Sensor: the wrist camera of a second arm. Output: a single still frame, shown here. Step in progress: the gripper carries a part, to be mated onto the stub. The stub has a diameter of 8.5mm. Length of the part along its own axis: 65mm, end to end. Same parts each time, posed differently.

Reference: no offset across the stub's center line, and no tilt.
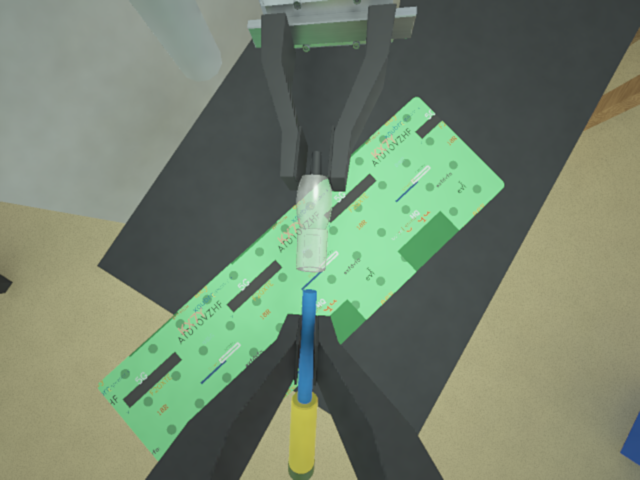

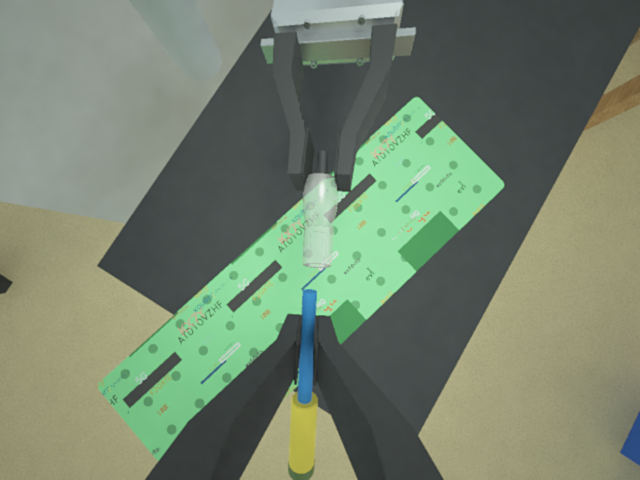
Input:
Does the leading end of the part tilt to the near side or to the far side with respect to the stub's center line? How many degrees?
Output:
0.0 degrees
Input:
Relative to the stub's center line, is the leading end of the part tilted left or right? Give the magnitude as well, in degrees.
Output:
0.0 degrees
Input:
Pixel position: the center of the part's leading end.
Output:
(316, 265)
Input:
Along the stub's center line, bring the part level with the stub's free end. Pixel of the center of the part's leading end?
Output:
(315, 289)

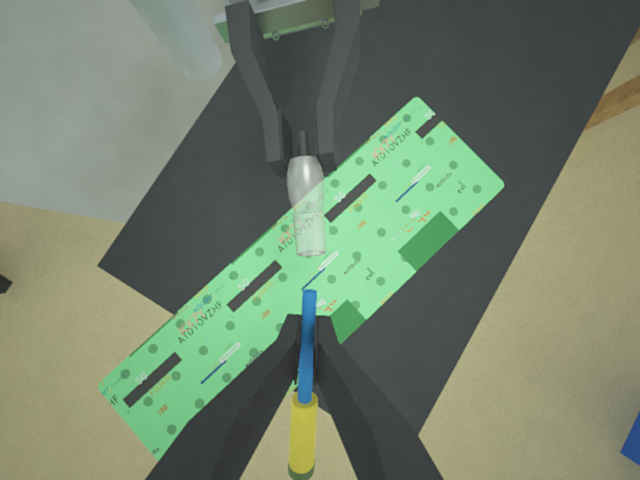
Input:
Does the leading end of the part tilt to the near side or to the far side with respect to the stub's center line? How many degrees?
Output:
Far side, 4.8 degrees
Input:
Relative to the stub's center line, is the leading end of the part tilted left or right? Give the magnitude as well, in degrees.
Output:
Right, 7.3 degrees
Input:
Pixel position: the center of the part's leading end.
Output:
(311, 253)
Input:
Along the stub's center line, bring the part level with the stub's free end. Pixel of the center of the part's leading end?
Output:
(309, 291)

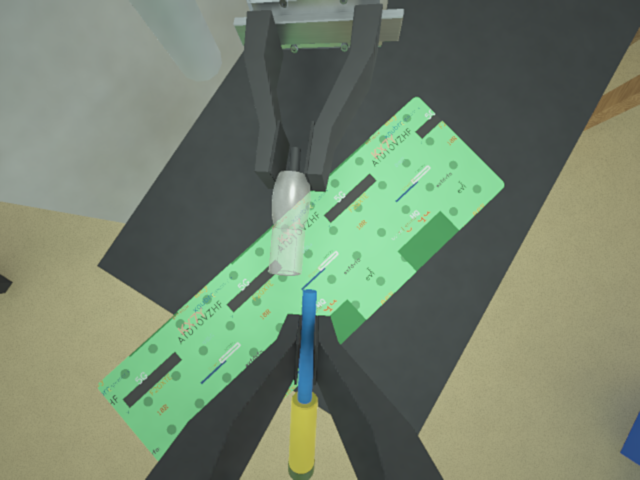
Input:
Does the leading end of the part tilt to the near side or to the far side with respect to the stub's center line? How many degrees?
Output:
Near side, 2.9 degrees
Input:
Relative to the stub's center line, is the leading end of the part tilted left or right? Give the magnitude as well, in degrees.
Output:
Left, 2.4 degrees
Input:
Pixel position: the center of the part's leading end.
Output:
(285, 272)
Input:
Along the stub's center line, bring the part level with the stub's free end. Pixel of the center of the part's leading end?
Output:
(284, 295)

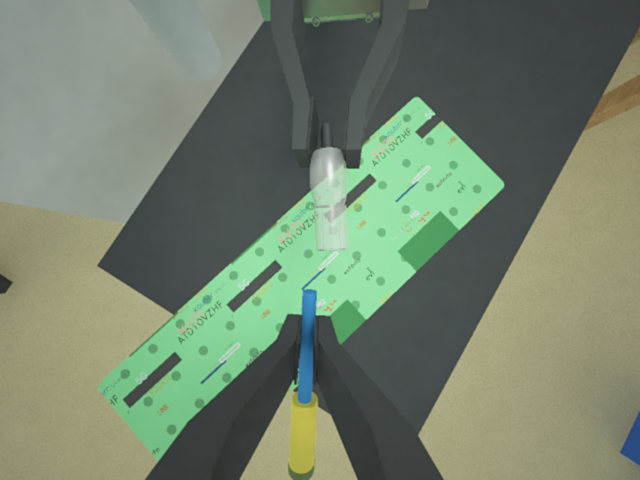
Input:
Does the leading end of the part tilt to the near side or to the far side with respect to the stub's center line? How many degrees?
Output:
Near side, 1.0 degrees
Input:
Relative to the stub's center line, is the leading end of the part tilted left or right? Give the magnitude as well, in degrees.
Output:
Right, 6.0 degrees
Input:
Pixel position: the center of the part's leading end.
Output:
(332, 249)
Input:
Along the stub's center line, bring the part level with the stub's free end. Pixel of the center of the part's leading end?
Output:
(329, 295)

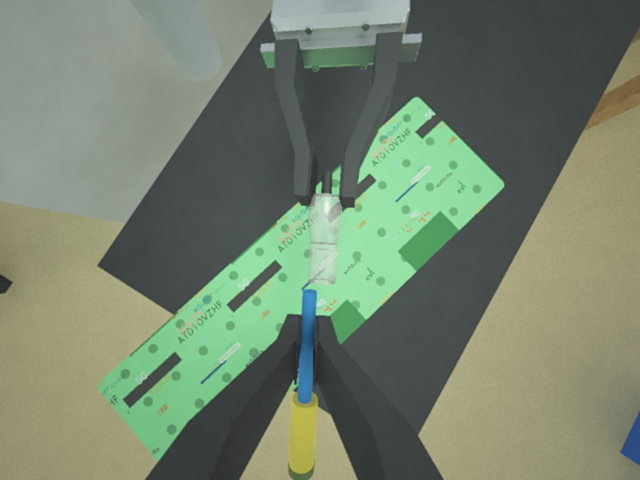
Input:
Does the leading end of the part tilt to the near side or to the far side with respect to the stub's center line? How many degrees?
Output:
0.0 degrees
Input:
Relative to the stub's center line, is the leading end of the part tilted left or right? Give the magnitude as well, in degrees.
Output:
0.0 degrees
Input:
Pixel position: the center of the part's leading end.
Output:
(321, 281)
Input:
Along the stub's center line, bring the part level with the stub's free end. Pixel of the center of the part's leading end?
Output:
(321, 288)
